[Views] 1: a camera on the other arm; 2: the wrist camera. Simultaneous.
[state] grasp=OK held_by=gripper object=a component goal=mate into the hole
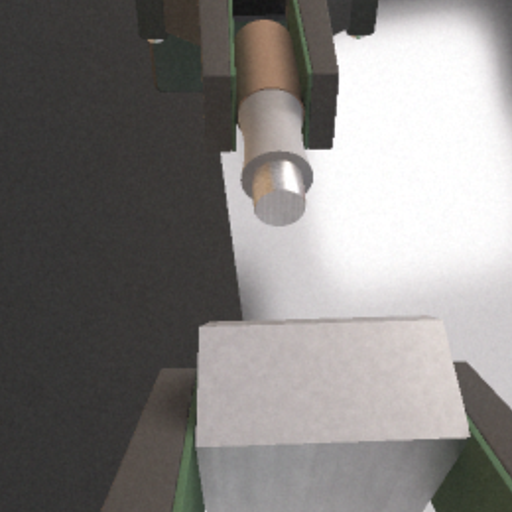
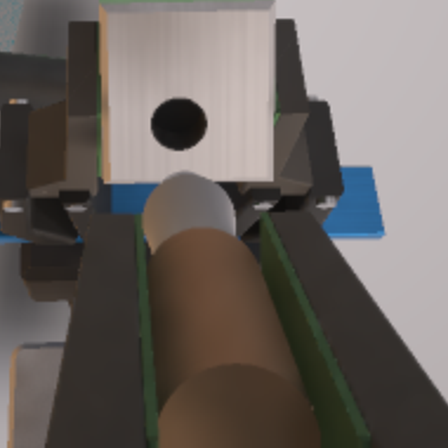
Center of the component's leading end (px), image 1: [280, 208]
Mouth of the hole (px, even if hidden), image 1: [301, 355]
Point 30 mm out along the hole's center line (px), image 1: [287, 189]
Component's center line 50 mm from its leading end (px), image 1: [263, 55]
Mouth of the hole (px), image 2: [178, 124]
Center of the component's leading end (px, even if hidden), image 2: [184, 200]
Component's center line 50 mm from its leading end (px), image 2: [230, 415]
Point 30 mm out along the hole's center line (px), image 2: [197, 216]
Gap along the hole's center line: 26.1 mm
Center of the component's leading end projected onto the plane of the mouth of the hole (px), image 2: [170, 122]
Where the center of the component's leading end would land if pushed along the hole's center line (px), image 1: [291, 356]
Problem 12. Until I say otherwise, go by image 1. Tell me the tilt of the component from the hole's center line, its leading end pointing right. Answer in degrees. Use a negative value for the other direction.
1
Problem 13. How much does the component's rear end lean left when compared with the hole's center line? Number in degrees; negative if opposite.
1
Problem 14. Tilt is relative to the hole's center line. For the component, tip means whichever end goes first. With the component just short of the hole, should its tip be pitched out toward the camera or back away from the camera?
Back away from the camera
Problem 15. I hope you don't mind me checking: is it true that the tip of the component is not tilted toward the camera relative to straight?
No
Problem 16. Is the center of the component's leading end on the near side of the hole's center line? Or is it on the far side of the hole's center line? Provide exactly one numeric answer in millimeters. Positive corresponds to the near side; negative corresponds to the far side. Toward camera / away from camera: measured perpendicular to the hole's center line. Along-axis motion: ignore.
-0.2
